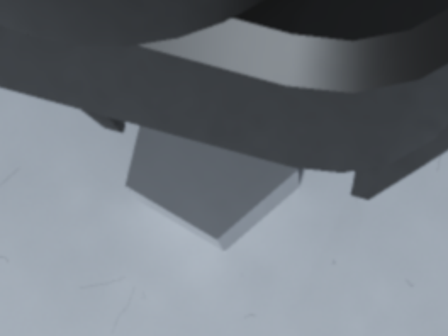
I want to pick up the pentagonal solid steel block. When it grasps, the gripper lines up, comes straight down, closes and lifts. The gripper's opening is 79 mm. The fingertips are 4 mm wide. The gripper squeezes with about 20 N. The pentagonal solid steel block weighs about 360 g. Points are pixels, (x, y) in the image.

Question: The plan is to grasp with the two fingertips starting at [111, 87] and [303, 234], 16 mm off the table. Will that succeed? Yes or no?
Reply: Yes
